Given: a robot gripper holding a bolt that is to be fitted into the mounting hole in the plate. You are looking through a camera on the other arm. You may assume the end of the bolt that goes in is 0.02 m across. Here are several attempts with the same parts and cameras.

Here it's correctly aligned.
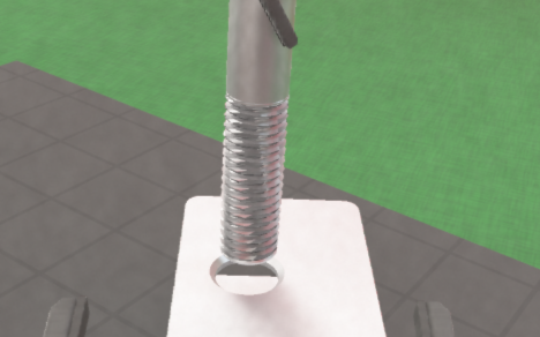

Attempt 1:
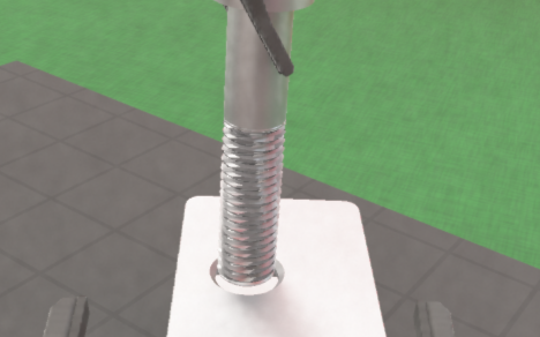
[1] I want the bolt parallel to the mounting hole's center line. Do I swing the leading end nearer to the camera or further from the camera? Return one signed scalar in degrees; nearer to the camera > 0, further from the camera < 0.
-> 0

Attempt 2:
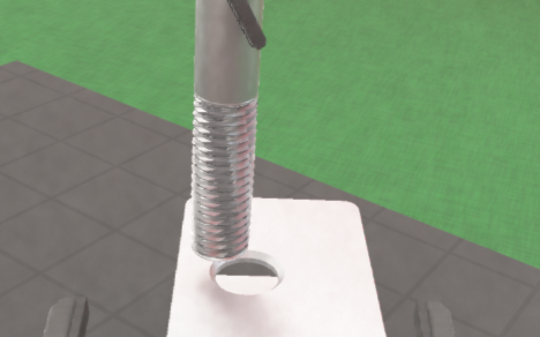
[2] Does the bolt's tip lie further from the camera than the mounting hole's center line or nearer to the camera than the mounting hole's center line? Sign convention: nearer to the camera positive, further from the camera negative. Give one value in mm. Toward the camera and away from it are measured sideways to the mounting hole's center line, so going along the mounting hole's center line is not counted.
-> -0.7
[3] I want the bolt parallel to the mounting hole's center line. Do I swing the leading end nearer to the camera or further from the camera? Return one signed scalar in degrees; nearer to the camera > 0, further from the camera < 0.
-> 3

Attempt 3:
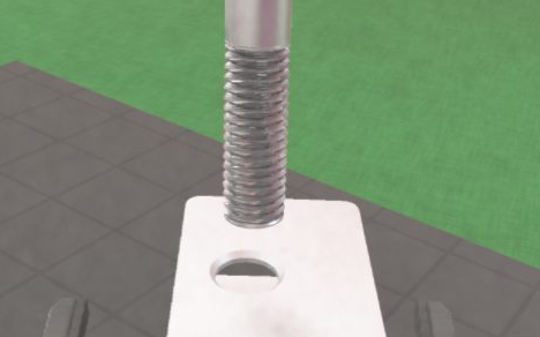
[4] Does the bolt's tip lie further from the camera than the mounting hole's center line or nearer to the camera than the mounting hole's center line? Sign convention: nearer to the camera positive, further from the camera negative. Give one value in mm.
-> 7.0
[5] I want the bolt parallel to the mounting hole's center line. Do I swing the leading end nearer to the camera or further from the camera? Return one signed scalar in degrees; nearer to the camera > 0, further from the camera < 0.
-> -5

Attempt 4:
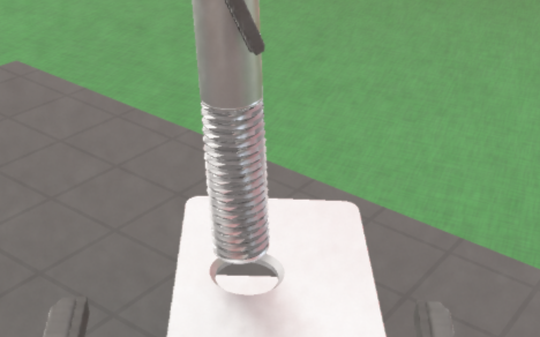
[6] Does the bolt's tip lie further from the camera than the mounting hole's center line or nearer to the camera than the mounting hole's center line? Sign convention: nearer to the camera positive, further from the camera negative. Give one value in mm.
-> -3.9
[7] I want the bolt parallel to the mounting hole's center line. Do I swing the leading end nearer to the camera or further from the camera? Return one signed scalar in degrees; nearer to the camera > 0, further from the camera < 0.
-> 2

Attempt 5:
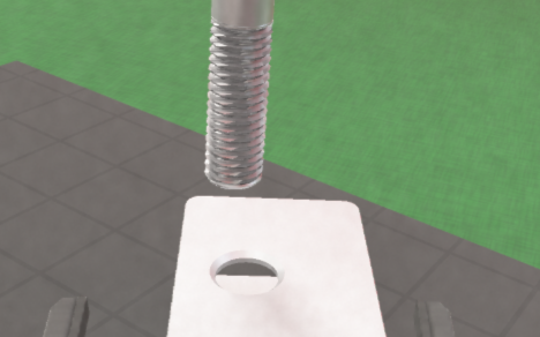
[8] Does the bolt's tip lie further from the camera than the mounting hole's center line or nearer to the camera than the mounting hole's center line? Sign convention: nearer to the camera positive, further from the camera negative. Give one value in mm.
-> -16.6
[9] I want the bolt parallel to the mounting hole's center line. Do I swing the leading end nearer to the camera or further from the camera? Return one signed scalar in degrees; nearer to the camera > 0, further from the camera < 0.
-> 1

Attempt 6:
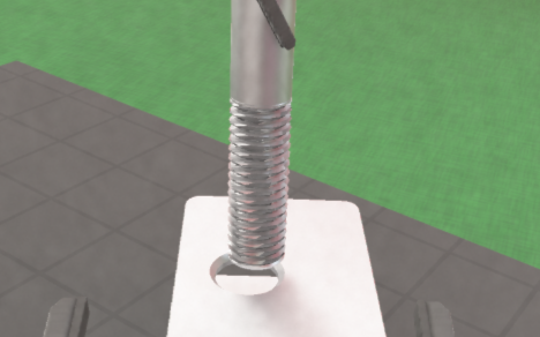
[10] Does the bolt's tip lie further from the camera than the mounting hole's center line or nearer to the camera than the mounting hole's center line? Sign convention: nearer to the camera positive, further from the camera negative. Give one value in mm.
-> -1.2
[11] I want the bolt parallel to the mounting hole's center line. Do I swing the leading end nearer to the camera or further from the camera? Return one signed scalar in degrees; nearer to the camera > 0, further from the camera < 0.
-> -3

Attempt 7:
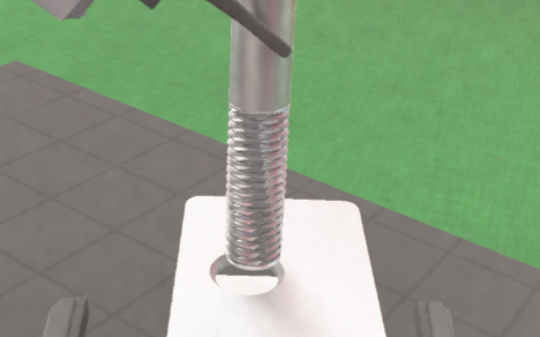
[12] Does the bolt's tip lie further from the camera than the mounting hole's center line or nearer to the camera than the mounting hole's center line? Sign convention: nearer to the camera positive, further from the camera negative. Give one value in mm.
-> -5.4
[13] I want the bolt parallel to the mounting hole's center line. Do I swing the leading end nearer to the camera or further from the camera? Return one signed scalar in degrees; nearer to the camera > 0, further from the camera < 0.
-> -2
